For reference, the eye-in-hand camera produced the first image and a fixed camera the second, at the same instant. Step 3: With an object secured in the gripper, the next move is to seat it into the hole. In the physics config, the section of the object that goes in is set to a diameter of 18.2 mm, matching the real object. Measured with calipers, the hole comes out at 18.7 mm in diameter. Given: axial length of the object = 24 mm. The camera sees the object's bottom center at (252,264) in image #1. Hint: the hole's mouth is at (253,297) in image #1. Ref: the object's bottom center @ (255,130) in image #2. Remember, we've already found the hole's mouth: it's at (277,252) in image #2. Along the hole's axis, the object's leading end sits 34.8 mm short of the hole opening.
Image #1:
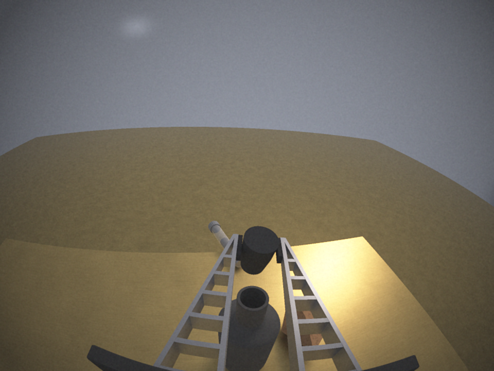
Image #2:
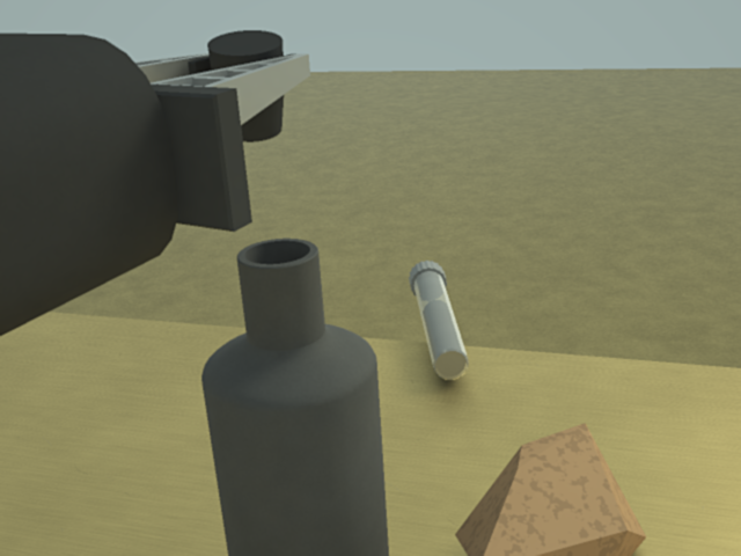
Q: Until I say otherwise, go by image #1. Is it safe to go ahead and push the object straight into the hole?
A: Not yet. Tilt the object's rear end 8° to the left and 9° away from the viewer, pivoting on its bottom. Shift the object 3 mm to the right. Then slide it straight in.

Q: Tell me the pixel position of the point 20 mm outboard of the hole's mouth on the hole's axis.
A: (255,280)

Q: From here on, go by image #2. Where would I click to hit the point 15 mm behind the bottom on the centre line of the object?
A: (249,77)

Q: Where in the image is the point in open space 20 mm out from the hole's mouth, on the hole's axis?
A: (270,184)

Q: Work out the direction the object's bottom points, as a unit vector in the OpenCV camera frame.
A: [0.03, 0.83, 0.56]

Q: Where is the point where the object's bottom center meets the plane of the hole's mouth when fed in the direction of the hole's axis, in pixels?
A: (268,250)

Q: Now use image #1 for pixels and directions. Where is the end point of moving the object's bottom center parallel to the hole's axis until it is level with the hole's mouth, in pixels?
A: (248,297)
